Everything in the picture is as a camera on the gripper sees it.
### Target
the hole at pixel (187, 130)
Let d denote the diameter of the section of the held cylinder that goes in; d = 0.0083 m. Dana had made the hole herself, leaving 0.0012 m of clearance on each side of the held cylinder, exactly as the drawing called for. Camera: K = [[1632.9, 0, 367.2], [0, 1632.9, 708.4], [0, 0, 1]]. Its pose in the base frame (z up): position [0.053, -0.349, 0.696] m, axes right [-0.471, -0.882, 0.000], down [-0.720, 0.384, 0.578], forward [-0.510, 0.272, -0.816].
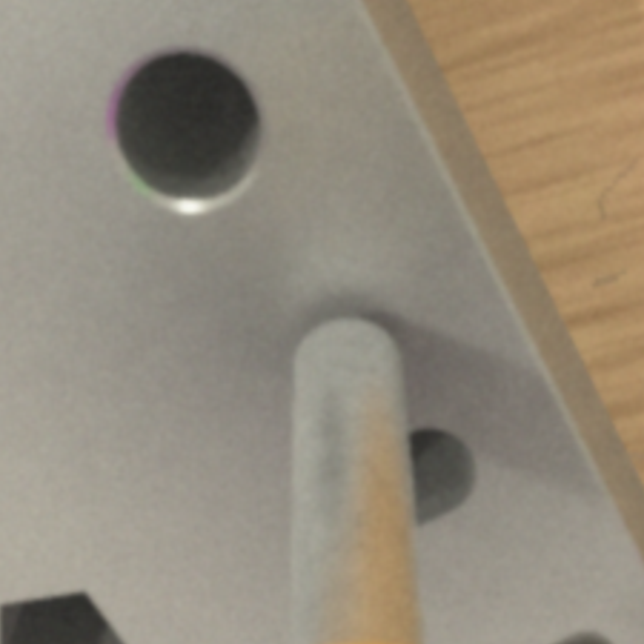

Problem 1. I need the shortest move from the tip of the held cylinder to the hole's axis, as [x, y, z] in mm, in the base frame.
[20.7, 2.2, 0.0]
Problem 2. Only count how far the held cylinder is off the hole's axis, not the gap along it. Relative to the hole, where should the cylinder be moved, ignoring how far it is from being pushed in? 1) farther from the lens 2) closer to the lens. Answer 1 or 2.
2
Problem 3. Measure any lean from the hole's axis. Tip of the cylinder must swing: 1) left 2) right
2
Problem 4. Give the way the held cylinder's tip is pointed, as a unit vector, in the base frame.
[0.10, -0.02, -0.99]
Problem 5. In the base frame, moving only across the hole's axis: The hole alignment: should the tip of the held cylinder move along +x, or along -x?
+x
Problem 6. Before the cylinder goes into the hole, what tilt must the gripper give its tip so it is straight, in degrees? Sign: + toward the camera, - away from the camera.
-5°
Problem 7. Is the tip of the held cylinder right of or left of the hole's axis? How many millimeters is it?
right, 14.4 mm
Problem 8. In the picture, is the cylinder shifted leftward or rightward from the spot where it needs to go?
It's shifted rightward.
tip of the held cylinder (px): (348, 367)
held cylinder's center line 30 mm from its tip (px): (356, 599)
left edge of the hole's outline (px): (114, 118)
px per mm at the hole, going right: 13.8
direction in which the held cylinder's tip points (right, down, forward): [-0.03, -0.65, 0.76]
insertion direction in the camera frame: [0.00, -0.58, 0.82]
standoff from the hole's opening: 2.8 mm
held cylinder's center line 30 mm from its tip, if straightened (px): (343, 562)
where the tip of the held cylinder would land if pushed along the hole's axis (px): (348, 352)
